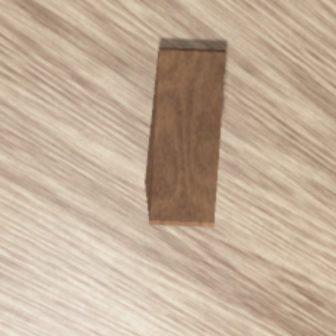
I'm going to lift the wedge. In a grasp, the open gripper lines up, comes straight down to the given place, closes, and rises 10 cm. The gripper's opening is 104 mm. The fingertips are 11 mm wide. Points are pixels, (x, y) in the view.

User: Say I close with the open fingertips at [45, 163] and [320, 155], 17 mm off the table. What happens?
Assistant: It's held firmly, and lifts cleanly.
